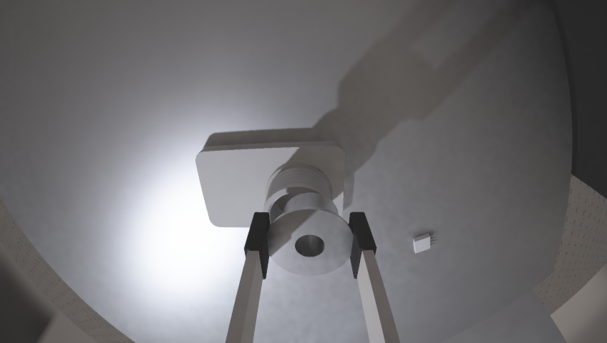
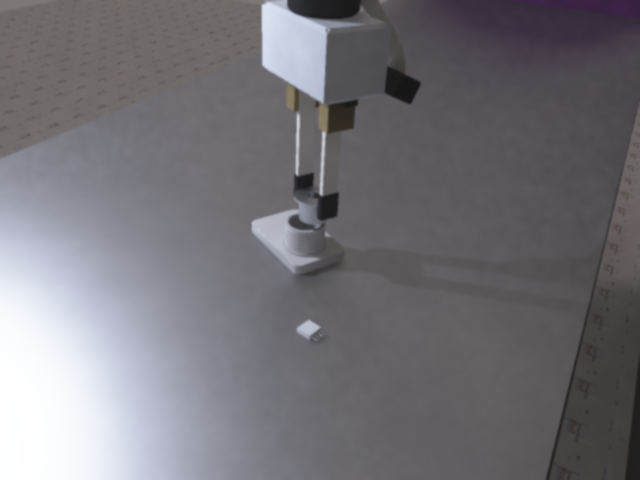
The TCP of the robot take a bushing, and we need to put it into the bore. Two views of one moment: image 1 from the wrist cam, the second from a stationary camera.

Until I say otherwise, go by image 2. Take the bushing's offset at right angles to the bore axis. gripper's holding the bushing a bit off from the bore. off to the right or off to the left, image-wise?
to the right
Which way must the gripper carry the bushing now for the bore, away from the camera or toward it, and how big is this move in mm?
Away from the camera, 3.0 mm.
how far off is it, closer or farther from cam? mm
closer, 3.0 mm
